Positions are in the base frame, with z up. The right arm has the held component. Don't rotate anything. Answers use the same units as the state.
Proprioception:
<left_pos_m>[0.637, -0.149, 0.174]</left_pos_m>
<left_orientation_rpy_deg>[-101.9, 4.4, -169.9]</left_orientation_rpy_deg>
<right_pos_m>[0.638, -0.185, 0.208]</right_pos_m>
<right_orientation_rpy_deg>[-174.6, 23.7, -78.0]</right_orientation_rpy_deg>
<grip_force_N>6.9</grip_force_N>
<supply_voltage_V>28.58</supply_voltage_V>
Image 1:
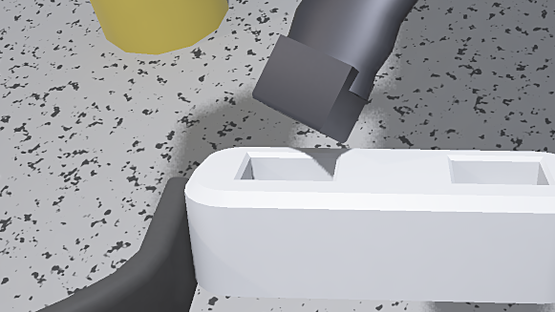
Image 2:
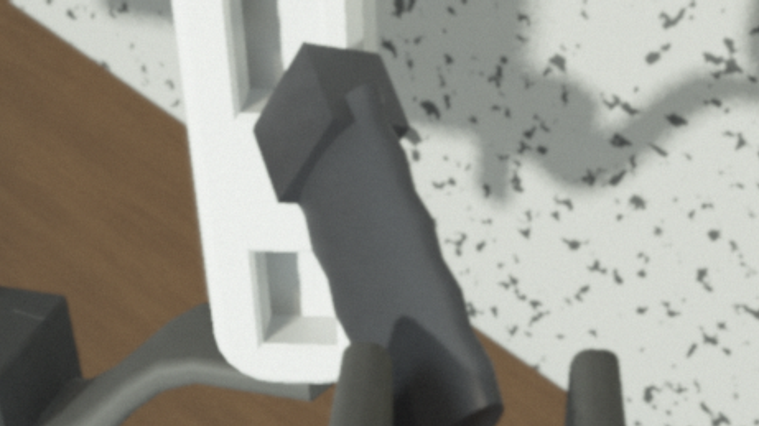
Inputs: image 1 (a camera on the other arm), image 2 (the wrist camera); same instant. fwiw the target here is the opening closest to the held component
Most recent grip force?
6.9 N
